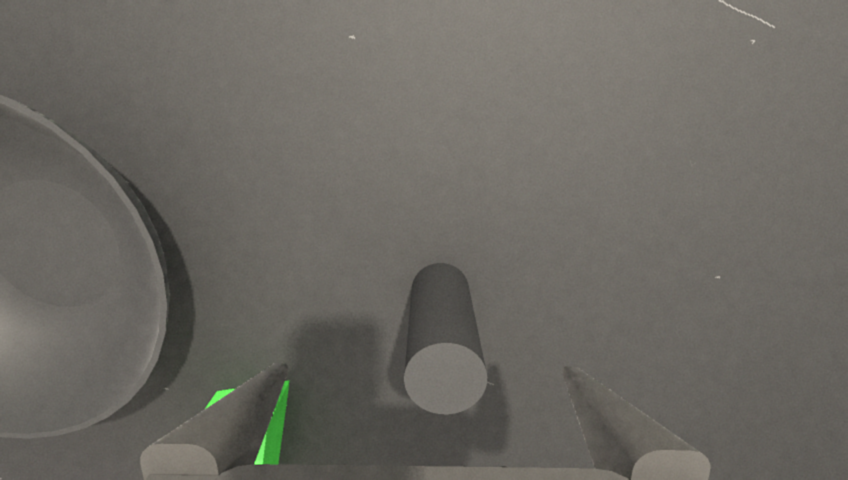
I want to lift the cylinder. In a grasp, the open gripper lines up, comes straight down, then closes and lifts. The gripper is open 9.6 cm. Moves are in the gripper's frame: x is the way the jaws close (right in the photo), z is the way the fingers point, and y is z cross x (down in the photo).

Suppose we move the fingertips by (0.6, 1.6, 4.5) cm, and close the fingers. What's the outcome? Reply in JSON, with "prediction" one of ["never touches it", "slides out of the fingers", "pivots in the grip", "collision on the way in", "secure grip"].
{"prediction": "secure grip"}

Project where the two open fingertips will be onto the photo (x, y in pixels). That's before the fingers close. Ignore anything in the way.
(332, 341) and (544, 344)
